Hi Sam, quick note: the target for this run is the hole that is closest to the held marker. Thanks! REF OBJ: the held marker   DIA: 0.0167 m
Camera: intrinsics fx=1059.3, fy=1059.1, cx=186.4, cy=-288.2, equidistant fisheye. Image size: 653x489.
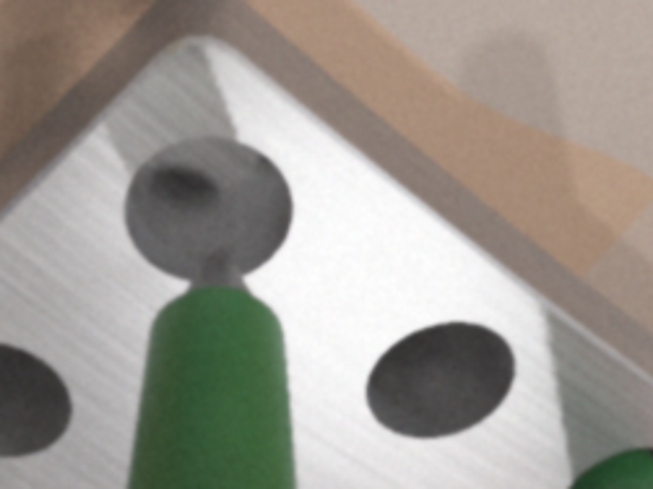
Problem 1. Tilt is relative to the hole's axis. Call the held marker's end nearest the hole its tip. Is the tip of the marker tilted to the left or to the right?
The tip is tilted to the right.
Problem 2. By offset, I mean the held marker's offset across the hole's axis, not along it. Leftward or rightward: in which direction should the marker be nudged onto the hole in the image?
Leftward
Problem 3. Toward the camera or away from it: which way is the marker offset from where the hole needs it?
Away
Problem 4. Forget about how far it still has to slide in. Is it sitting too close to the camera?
No
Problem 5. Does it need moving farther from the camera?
No.
